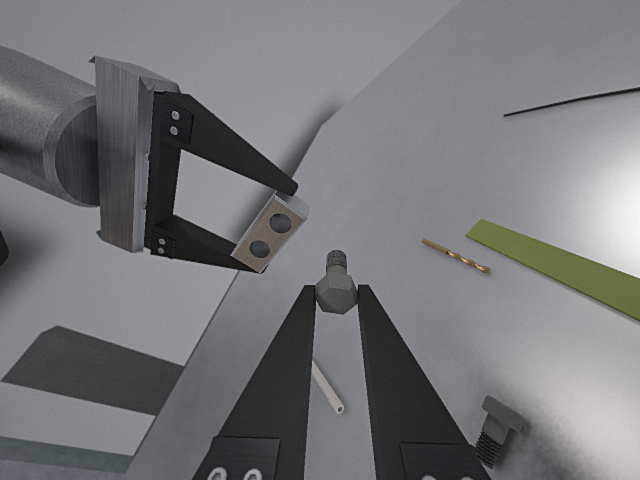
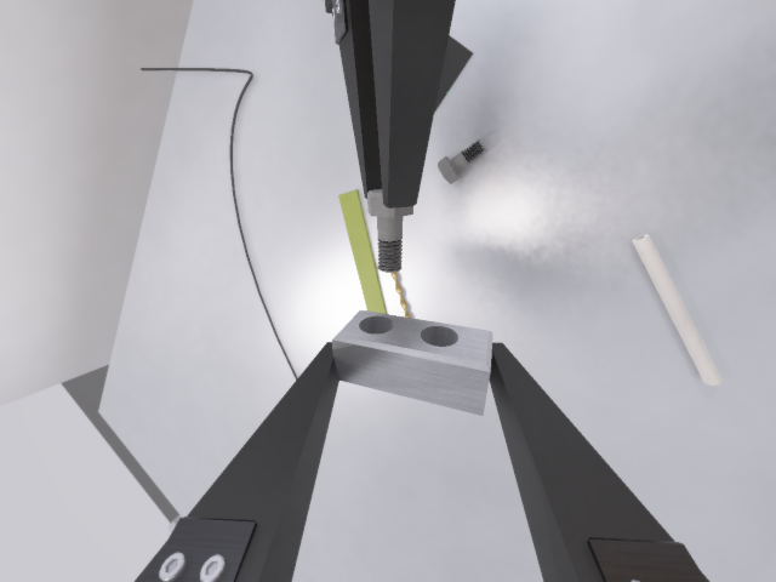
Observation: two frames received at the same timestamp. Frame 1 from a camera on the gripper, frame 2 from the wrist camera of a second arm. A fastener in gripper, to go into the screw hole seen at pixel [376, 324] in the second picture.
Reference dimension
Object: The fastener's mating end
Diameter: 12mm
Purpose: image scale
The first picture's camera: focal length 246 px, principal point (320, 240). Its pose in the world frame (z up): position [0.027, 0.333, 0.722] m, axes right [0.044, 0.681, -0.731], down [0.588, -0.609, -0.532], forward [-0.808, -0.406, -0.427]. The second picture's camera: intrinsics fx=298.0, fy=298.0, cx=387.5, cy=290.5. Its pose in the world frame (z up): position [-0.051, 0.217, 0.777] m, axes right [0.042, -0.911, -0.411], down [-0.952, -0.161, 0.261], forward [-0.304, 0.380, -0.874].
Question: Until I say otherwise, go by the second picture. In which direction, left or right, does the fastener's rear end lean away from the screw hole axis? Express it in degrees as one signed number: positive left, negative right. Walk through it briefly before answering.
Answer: Tip at (390, 268)
20 mm back along its center line: (390, 227)
If it were straight, that would be at (389, 227)
The difference has a component of 0.4 px right
At about 2.18 px/mm, that's 0.4 / 2.18 = 0.2 mm
Its rear end leans asin(0.2 / 20) = 1° that way, so its tip points left
=> -1
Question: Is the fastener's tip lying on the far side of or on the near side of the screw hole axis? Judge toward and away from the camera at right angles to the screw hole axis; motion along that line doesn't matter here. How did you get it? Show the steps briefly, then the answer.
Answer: The second picture: tip at (390, 268), screw hole at (376, 324)
The first picture: tip at (336, 257), screw hole at (280, 223)
Let g be the gap along the axis, d the offset away from the second picture's camera, and s the offset to the right in the second picture
s ≈ 6.2 mm
In the second picture it looks 26.8 mm out along the axis: 0.86 g + 0.51 d - 0.02 s = 26.8
In the first picture it looks 38.1 mm across the axis (right is positive): 0.99 d + 0.12 s = 38.1
Solving: g = 8.9 mm, d = 37.7 mm
=> Far side
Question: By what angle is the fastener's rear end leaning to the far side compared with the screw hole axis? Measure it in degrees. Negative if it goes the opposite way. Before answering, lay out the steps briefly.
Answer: If it were straight, the fastener would be seen about 70° from end-on
It's seen about 69° from end-on
Its rear end leans 70 - 69 = 1° to the near side, so its tip points to the far side
=> -1
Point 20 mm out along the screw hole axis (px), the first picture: (273, 240)
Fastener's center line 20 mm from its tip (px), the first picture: (336, 279)
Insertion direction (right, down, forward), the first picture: [0.05, -0.51, 0.86]
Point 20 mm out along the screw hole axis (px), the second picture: (375, 276)
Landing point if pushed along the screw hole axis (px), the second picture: (390, 285)
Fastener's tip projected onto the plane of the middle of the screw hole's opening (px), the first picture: (336, 249)
